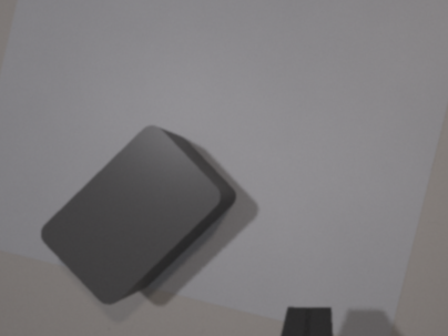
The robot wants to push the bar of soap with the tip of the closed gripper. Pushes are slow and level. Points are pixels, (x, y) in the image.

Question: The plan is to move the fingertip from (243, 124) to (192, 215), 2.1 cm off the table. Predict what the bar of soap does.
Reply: It slides, and turns clockwise by about 30° (seen from above).
